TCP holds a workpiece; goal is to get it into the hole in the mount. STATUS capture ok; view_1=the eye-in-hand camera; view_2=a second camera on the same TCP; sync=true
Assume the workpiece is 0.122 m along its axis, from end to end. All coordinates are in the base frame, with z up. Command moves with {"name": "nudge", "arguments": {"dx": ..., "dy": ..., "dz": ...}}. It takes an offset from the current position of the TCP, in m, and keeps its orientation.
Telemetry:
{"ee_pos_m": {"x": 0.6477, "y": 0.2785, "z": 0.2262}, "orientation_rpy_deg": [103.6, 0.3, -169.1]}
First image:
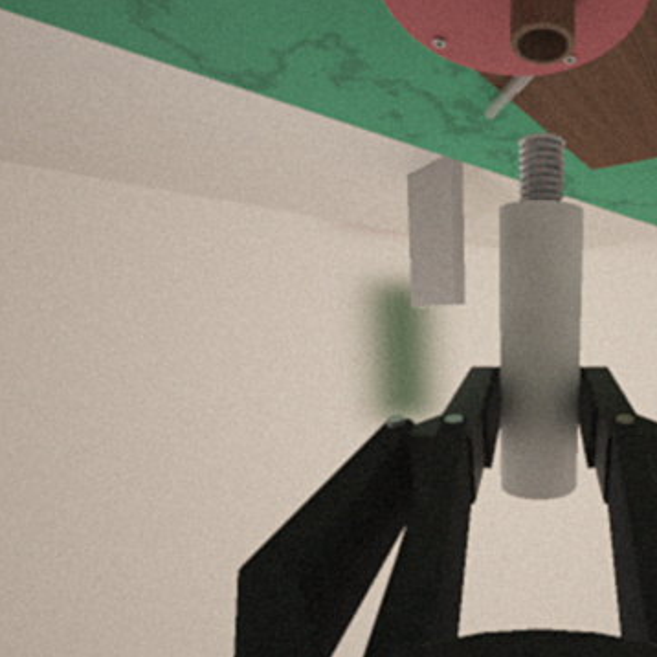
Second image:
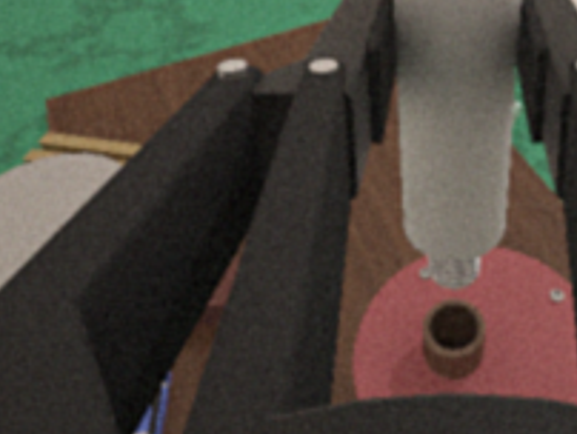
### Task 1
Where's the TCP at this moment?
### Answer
{"x": 0.6477, "y": 0.2785, "z": 0.2262}

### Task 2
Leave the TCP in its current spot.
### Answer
{"name": "nudge", "arguments": {"dx": 0.0000, "dy": 0.0000, "dz": 0.0000}}
